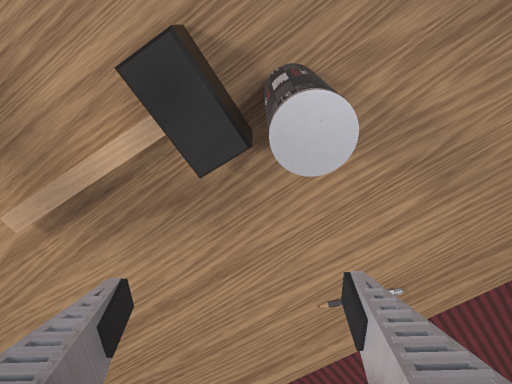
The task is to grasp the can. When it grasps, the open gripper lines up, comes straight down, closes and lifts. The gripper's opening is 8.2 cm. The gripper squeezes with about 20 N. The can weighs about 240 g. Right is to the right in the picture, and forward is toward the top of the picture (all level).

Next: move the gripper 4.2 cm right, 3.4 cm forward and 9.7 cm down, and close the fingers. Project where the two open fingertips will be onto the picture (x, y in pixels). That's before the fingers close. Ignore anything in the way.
(244, 134) and (381, 130)

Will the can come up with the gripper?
Yes

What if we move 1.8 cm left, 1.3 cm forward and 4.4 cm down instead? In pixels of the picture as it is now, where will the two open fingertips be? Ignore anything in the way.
(118, 208) and (287, 203)

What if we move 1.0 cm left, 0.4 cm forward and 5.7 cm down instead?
(146, 210) and (300, 206)

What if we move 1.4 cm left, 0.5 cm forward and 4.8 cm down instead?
(132, 218) and (293, 213)

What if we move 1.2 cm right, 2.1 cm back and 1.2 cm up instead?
(160, 355) and (372, 349)

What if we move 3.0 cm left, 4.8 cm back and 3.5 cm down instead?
(110, 314) and (261, 310)

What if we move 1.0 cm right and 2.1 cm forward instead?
(150, 246) and (377, 239)

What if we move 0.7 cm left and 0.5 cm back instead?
(116, 302) and (323, 296)
